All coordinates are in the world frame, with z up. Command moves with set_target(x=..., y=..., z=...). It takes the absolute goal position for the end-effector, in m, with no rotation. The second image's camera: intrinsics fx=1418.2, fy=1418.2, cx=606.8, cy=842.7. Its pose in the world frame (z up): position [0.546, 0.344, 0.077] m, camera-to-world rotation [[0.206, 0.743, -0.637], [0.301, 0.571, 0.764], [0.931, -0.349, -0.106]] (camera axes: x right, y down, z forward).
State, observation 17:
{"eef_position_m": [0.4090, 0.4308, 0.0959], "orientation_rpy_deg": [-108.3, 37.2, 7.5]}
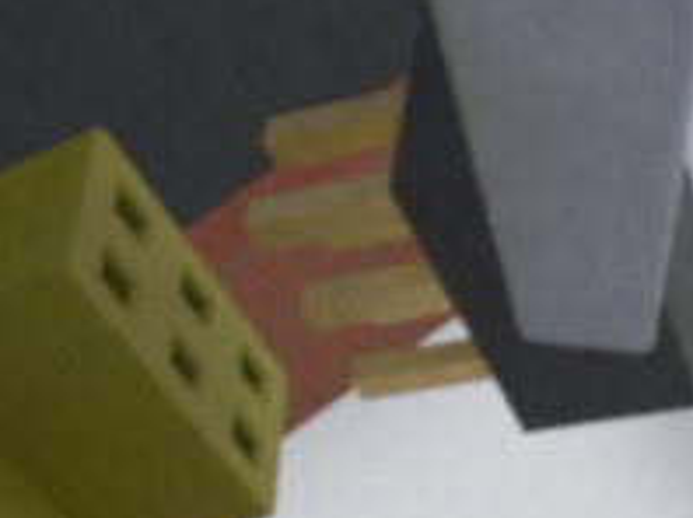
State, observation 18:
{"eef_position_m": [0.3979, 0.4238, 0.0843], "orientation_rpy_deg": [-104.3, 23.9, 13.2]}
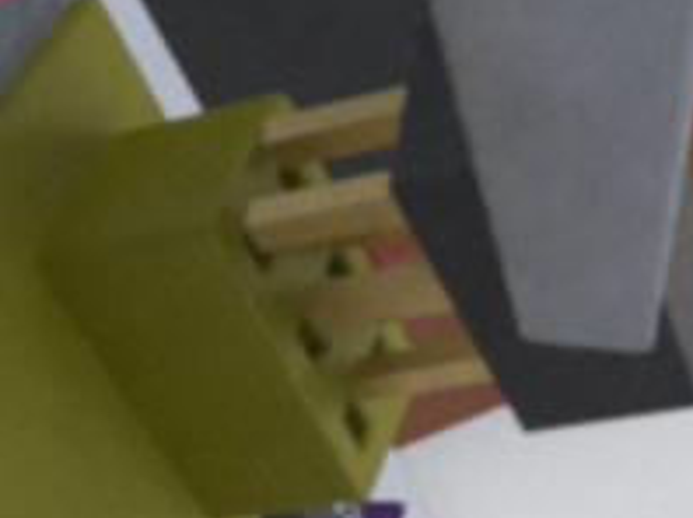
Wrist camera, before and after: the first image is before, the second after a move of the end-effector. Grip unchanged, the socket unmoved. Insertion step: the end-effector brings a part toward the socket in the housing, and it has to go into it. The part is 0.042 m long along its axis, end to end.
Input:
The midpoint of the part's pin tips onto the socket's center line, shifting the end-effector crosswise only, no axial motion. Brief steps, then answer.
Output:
Now at [0.3979, 0.4238, 0.0843]
Move by [0.0006, 0.0045, -0.0003]
x: 0.3979 + 0.0006 = 0.3985
y: 0.4238 + 0.0045 = 0.4283
z: 0.0843 - 0.0003 = 0.0840
Answer: set_target(x=0.3985, y=0.4283, z=0.0840)
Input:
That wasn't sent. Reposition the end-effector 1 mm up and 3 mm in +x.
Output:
set_target(x=0.4009, y=0.4238, z=0.0853)
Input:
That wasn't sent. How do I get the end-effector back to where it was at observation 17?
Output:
set_target(x=0.4090, y=0.4308, z=0.0959)
